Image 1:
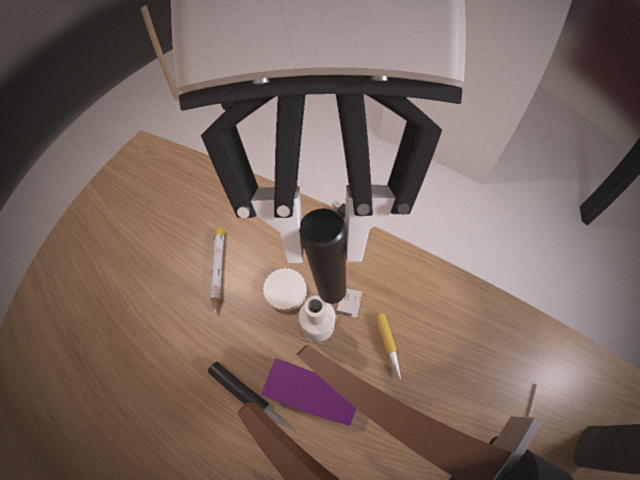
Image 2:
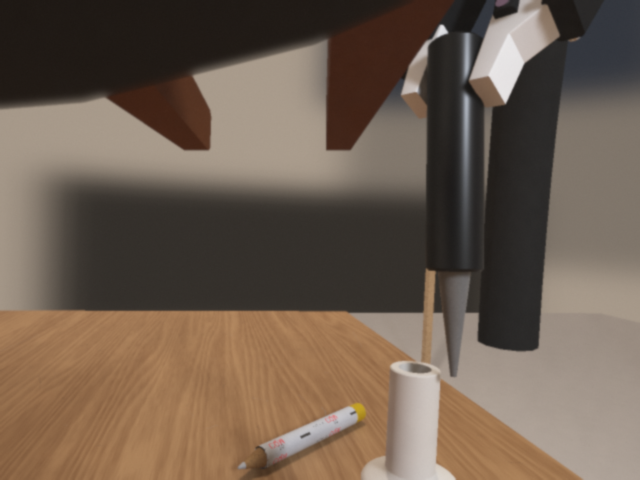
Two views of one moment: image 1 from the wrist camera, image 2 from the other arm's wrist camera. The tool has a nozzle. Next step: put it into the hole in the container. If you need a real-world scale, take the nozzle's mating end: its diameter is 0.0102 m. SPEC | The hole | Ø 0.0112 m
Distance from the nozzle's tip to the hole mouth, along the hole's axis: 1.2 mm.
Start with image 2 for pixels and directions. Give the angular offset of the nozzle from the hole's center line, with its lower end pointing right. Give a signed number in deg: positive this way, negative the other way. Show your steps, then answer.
Lower end at (453, 376)
50 mm back along its center line: (454, 219)
If it were straight, that would be at (462, 218)
The difference has a component of 7.1 px left
At about 3.28 px/mm, that's 7.1 / 3.28 = 2.2 mm
Its back end leans asin(2.2 / 50) = 3° that way, so its lower end points right
Final answer: 3
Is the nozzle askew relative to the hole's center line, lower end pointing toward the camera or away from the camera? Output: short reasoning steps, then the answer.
If it were straight, the nozzle would be seen about 73° from end-on
It's seen about 77° from end-on
Its back end leans 77 - 73 = 4° away from the camera, so its lower end points toward the camera
Final answer: Toward
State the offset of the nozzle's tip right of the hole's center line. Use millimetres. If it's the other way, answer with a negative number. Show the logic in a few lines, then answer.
Lower end at (453, 376), hole at (415, 368)
Gap along the axis ≈ 1.2 mm
Pushed straight in, it lands at (453, 380)
Its miss has a component of 38.8 px right
Scale that way ≈ 3.15 px/mm
Offset = 38.8 / 3.15 = 12.3 mm
Final answer: 12.3
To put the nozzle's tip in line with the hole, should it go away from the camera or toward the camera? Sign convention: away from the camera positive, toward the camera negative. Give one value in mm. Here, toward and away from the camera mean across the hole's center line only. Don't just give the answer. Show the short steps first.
Image 2: lower end at (453, 376), hole at (415, 368)
Image 1: lower end at (334, 305), hole at (315, 306)
Let g be the gap along the axis, d the offset away from image 2's camera, and s the offset to the right in image 2
s ≈ 12.3 mm
In image 2 it looks -1.3 mm out along the axis: 0.96 g + 0.29 d - 0.01 s = -1.3
In image 1 it looks -2.1 mm out along the axis: 0.25 g + 0.89 d + 0.38 s = -2.1
Solving: g = 1.2 mm, d = -7.9 mm
Final answer: 7.9
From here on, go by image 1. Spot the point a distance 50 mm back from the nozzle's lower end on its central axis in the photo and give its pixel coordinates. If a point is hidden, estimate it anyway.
(330, 281)
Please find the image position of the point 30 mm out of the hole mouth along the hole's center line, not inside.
(313, 294)
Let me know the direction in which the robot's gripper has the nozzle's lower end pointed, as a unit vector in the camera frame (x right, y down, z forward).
[0.10, 0.51, 0.85]
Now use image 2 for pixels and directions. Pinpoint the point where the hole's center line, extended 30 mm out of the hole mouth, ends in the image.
(419, 280)
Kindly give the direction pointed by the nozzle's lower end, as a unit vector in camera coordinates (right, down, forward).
[-0.02, 1.00, -0.04]
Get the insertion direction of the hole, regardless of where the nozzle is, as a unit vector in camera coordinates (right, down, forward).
[-0.04, 1.00, 0.03]
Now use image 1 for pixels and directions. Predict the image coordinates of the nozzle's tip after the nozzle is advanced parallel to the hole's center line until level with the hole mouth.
(334, 305)
